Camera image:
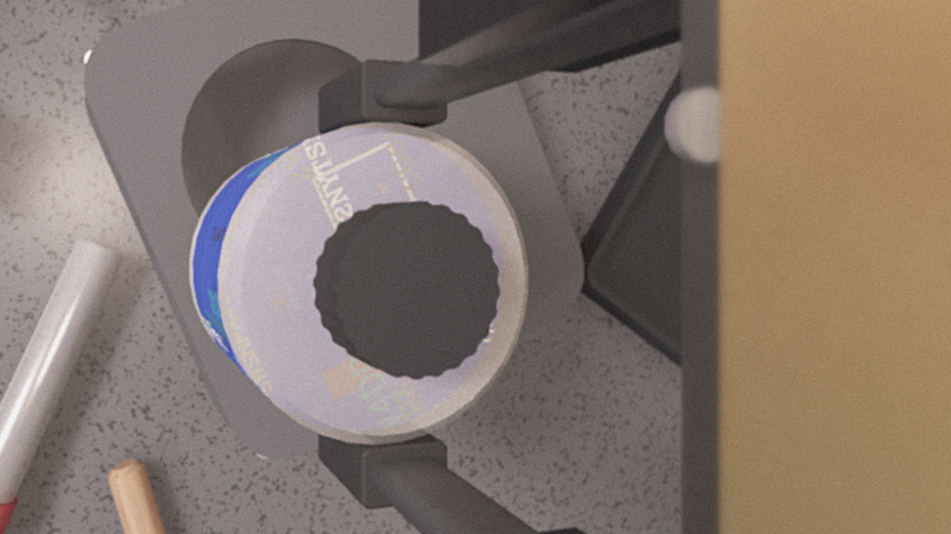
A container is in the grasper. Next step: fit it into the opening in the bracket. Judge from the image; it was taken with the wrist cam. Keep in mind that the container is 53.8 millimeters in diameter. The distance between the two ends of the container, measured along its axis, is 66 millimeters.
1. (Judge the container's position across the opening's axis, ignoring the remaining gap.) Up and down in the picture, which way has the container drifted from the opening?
Down
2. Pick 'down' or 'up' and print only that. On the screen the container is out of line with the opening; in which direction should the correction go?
up
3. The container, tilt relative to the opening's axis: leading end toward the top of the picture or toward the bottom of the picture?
Up
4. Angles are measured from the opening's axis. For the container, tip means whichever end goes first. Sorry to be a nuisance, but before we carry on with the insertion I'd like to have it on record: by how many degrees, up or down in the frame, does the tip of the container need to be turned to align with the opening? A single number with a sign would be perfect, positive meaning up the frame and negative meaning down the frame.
-2°
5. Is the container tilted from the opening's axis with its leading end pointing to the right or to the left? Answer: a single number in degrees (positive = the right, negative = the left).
0
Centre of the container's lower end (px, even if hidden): [306, 265]
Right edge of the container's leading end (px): [406, 264]
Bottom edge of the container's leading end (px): [305, 373]
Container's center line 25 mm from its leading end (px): [339, 272]
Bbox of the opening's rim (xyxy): [181, 39, 412, 276]
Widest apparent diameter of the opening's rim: 239 px
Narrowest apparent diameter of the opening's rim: 228 px
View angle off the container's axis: 15 deg
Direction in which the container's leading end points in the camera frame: [-0.31, 0.00, 0.95]
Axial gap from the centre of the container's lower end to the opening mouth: 11 mm
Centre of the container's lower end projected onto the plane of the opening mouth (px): [295, 264]
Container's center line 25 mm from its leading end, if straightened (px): [338, 268]
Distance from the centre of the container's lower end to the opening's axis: 26 mm
